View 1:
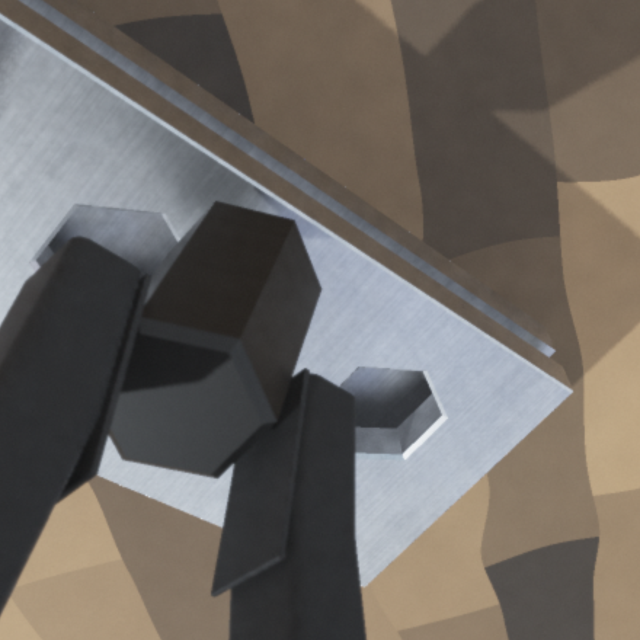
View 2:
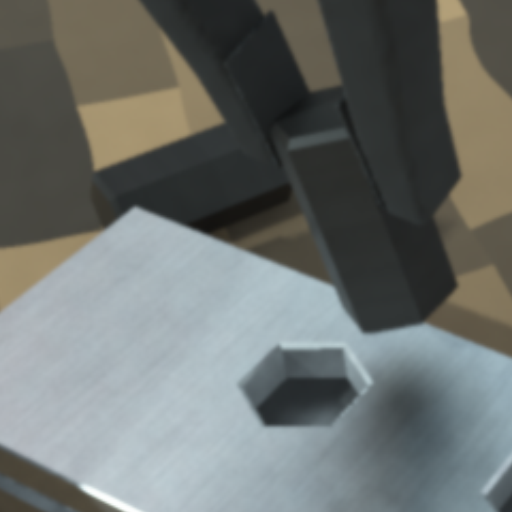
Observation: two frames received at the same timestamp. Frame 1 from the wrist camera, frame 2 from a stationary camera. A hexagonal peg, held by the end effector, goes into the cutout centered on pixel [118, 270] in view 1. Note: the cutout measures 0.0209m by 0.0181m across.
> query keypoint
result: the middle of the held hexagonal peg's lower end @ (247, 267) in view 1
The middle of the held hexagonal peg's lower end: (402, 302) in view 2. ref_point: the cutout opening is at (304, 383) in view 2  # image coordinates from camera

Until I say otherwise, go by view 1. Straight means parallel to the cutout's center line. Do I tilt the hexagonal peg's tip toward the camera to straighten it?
Yes.
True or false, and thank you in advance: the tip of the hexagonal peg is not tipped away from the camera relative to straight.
False
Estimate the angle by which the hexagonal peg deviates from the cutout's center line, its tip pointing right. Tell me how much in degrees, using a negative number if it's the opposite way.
+14
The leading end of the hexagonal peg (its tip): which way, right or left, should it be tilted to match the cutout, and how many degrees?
Left, 14°
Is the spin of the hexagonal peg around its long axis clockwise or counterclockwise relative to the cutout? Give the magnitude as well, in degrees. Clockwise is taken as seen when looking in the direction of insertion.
2° clockwise
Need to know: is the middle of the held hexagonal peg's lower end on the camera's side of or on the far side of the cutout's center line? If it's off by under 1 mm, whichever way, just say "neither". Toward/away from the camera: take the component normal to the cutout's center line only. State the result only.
camera's side
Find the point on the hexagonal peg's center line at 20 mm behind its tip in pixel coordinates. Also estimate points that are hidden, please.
(214, 333)
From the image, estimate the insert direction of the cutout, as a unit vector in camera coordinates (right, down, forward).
[-0.25, -0.62, 0.74]
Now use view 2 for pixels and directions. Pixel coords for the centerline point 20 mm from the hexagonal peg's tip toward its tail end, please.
(363, 202)
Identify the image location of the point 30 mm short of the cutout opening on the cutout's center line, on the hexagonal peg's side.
(281, 244)
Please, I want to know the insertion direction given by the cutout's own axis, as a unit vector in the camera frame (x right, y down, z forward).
[-0.01, 0.76, 0.65]
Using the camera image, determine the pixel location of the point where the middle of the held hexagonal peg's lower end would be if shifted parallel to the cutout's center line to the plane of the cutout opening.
(407, 347)
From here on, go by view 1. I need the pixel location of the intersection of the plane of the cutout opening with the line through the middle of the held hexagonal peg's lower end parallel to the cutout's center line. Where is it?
(244, 229)
